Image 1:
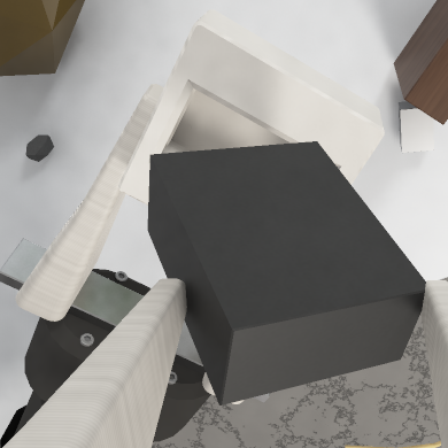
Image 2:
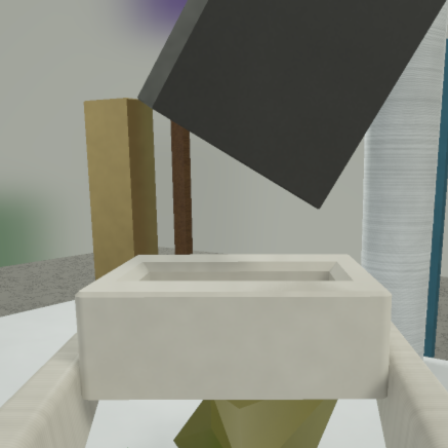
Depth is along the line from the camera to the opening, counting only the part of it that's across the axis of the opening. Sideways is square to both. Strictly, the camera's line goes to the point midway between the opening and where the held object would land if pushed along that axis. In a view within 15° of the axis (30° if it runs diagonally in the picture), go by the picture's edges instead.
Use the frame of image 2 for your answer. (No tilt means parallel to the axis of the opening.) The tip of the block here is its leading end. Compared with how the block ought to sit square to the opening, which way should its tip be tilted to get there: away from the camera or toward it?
Toward it

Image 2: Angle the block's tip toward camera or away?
toward

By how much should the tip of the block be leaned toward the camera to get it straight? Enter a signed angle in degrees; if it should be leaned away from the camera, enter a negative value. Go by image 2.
3°

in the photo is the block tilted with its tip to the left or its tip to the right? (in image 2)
left

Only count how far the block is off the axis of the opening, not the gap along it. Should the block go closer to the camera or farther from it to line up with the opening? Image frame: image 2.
Closer

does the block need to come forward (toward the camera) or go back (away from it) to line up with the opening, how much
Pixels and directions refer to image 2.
forward, 4.1 mm

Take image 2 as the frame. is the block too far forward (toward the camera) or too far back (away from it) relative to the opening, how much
too far back, 4.1 mm

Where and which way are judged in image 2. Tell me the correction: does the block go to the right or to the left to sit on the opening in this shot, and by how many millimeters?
To the right, 1.6 millimeters

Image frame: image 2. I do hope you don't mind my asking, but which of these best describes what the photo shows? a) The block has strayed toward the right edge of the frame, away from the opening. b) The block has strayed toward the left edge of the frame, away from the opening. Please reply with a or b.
b

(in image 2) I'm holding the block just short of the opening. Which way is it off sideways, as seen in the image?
Left.
